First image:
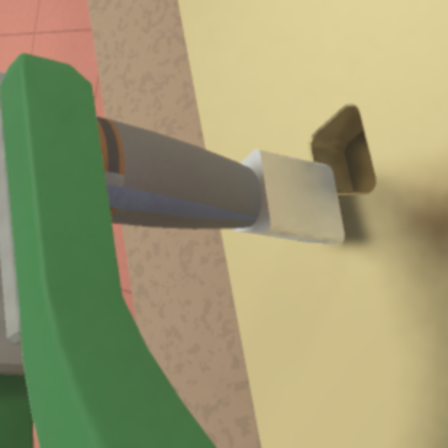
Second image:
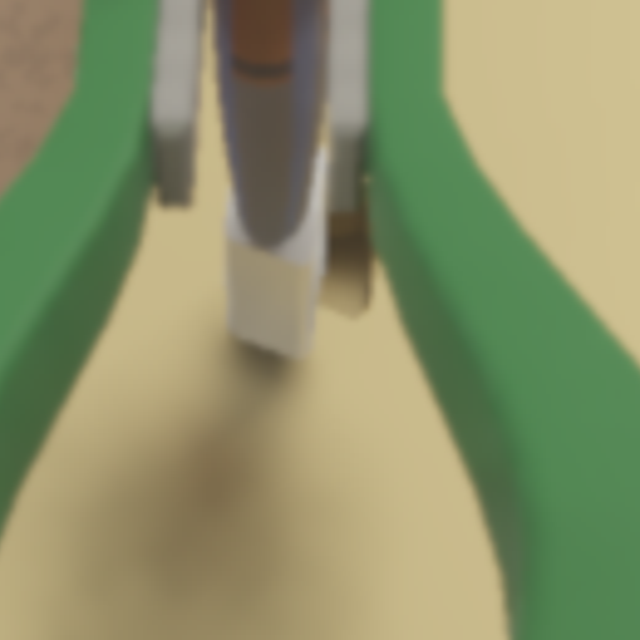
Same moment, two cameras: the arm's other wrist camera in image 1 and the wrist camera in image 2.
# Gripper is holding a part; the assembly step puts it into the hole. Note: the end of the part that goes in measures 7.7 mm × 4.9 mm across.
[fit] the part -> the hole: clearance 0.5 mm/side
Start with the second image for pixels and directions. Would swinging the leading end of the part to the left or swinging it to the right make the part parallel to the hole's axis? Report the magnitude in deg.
left, 5 degrees
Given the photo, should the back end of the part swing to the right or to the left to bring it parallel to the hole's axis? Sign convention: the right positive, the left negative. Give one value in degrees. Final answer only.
5
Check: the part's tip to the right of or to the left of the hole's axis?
left
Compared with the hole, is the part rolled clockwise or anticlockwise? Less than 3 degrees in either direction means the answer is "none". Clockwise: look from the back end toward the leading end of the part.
none
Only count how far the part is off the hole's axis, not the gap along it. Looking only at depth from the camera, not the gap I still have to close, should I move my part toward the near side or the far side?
Toward the far side.
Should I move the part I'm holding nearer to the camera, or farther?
I should move it farther.
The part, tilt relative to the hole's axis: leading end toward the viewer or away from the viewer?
toward
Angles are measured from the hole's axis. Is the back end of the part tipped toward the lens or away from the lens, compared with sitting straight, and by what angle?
Away from the lens, 5°
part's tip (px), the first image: (319, 210)
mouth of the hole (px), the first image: (339, 155)
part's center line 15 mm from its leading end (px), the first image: (197, 187)
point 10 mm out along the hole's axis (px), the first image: (271, 142)
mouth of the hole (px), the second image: (326, 244)
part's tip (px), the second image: (274, 301)
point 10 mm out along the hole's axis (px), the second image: (341, 152)
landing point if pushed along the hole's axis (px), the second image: (272, 312)
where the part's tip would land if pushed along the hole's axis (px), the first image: (328, 212)
